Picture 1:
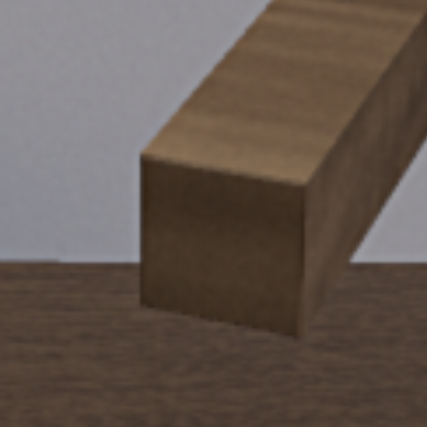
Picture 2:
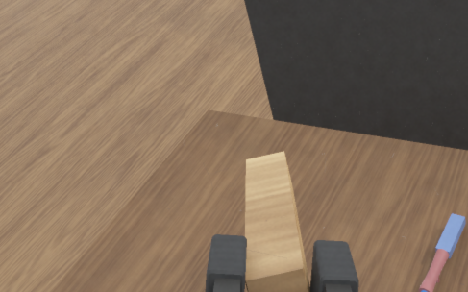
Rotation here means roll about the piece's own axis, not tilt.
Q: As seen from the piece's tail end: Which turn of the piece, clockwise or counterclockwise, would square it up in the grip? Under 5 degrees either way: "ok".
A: clockwise
